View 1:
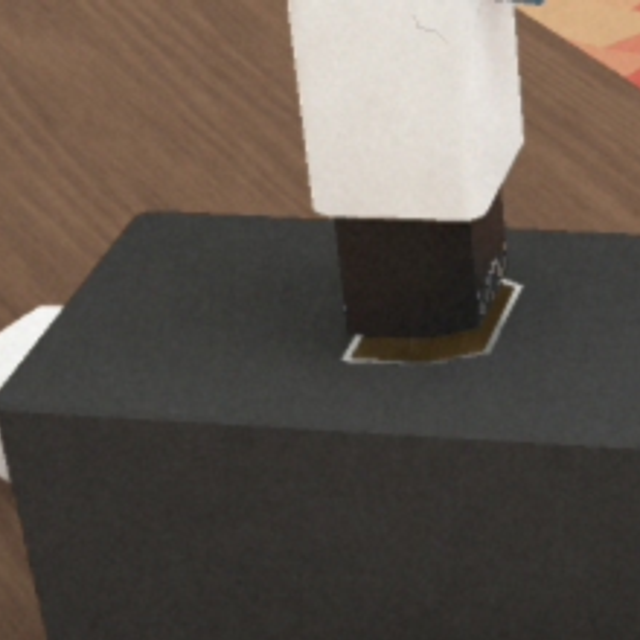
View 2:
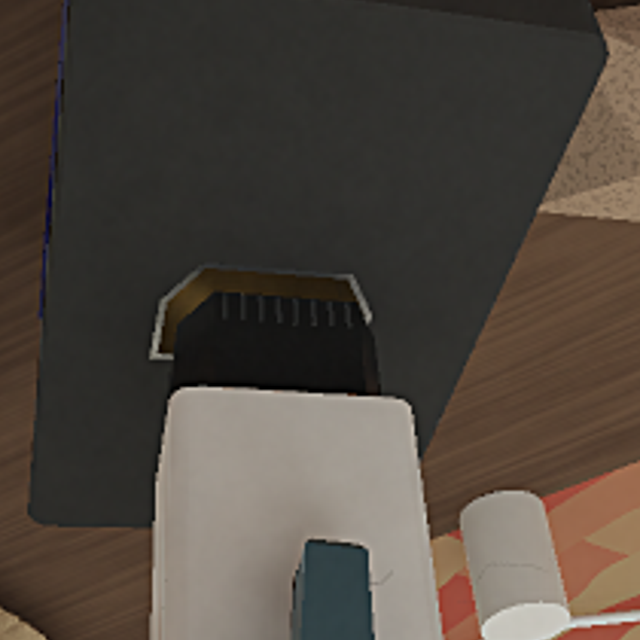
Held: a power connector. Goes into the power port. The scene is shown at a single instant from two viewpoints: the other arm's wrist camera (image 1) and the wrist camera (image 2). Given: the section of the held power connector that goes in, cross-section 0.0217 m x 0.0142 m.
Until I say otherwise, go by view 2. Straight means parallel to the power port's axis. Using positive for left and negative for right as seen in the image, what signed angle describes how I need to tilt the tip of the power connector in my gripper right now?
2°
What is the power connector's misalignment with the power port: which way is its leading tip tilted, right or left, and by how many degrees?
Right, 2 degrees
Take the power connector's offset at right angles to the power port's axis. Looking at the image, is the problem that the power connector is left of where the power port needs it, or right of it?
It's right of it.
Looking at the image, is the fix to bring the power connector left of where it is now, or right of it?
The fix is to bring it left.
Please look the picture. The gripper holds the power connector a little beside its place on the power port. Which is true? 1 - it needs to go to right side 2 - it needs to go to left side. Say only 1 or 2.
2
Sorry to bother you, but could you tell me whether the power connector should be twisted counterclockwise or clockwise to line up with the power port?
Clockwise
